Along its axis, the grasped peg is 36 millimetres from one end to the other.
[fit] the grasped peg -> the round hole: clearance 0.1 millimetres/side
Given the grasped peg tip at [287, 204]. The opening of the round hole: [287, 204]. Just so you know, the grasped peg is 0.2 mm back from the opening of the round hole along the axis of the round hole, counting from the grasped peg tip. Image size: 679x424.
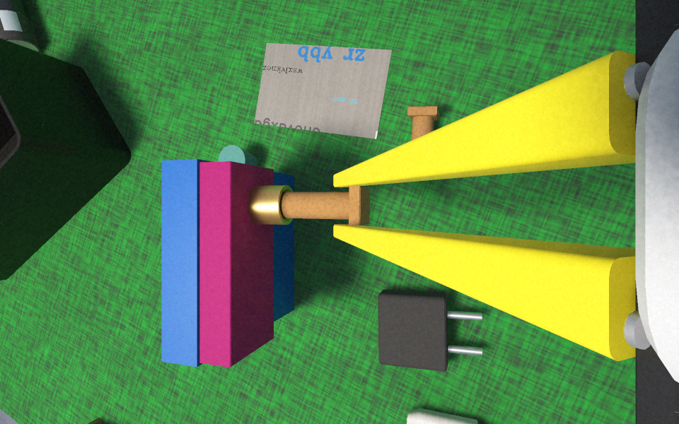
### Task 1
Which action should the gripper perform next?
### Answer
It's lined up and straight, so slide it straight in.
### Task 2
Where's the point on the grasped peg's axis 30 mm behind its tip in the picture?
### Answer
[350, 205]
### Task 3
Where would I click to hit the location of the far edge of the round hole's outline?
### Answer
[292, 204]
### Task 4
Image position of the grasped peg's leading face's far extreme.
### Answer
[293, 204]
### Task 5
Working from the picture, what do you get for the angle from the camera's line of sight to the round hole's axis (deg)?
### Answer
64°
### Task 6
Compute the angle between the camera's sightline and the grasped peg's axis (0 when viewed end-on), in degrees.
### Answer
64°
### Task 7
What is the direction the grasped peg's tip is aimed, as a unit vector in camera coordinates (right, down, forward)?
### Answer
[-0.95, -0.01, 0.32]
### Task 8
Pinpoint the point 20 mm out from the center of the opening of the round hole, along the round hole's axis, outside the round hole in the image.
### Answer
[328, 204]
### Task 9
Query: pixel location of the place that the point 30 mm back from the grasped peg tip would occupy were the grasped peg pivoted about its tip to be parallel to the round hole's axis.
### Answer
[351, 204]
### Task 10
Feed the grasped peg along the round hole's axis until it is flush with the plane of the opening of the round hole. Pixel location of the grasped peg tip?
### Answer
[287, 204]
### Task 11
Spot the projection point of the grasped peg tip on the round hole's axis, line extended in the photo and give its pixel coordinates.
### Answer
[287, 204]
